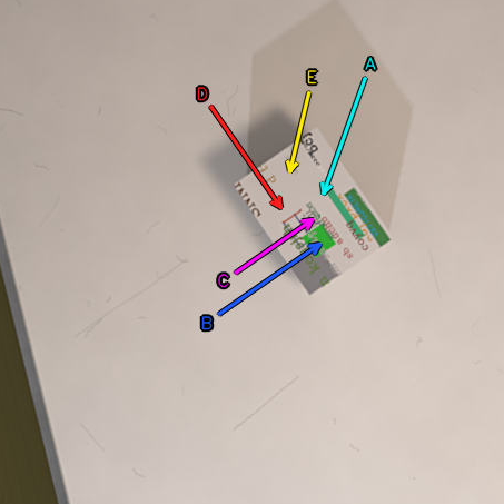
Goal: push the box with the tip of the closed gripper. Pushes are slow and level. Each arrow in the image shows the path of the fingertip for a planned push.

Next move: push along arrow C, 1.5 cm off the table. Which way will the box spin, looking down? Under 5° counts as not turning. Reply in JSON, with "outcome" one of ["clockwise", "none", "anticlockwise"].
{"outcome": "none"}
